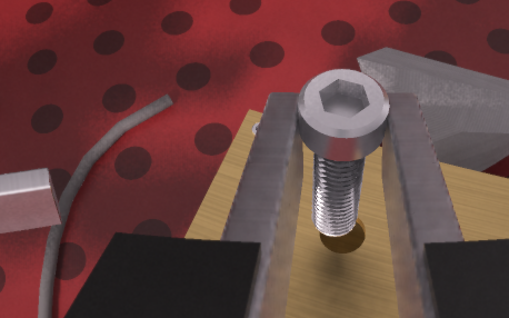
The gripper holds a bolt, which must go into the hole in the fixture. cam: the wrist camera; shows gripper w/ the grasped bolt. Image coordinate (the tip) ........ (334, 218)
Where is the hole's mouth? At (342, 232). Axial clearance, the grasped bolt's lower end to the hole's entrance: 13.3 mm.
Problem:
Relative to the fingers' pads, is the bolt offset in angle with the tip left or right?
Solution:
left
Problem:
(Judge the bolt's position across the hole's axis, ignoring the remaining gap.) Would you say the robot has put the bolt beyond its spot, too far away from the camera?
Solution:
No
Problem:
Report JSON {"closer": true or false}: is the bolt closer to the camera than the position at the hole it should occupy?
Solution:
{"closer": true}
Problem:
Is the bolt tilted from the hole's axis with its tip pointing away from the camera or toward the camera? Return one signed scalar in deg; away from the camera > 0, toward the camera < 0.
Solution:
-5
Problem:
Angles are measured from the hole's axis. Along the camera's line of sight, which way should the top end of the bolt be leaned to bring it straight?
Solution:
Toward the camera
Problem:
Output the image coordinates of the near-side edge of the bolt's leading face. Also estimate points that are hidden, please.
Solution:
(334, 237)
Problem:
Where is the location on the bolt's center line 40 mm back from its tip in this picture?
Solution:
(343, 101)
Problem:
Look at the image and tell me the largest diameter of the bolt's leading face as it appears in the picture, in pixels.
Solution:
44 px
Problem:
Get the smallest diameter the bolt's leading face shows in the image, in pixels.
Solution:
37 px
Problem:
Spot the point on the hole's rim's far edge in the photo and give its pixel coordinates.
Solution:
(342, 211)
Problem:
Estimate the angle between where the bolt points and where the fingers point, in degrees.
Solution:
62°
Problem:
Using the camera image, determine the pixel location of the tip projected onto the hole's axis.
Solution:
(343, 209)
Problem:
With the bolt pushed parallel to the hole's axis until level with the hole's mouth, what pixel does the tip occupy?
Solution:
(334, 240)
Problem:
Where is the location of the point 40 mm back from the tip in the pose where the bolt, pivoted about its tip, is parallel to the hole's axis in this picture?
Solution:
(334, 118)
